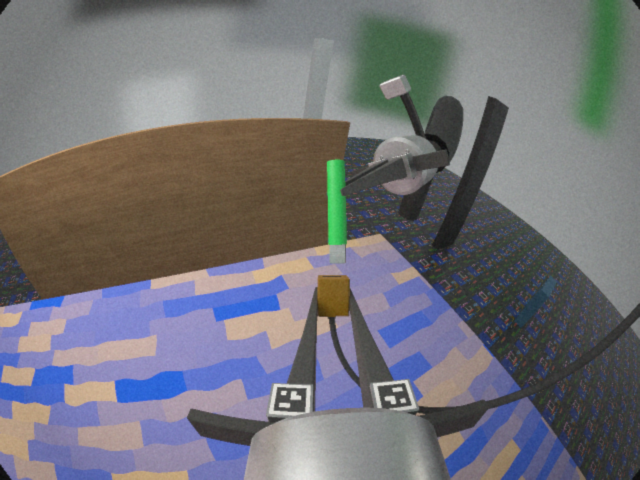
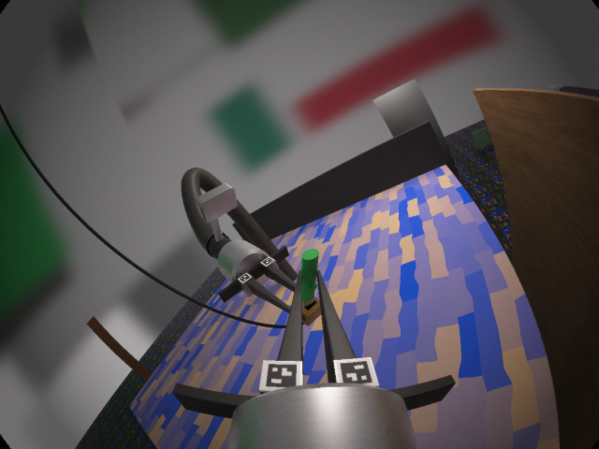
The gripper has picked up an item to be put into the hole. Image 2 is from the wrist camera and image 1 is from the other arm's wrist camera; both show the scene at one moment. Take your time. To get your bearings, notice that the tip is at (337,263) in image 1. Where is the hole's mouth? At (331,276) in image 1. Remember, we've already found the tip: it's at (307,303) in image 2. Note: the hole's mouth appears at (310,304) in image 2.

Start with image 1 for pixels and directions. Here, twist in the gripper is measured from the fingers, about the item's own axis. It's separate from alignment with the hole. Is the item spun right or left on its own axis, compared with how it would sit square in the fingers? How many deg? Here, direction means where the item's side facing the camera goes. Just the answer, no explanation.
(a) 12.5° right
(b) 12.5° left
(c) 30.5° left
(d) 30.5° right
d

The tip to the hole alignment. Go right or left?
Left

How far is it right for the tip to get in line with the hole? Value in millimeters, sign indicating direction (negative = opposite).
-4.5

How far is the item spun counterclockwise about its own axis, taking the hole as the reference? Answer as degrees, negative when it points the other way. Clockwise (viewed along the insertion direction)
-14.0
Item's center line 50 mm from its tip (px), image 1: (336,196)
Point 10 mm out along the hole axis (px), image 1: (331,263)
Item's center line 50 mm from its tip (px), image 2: (309,275)
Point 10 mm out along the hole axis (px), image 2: (310,300)
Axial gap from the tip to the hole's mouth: 10.0 mm
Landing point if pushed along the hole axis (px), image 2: (307,307)
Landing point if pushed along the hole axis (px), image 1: (337,276)
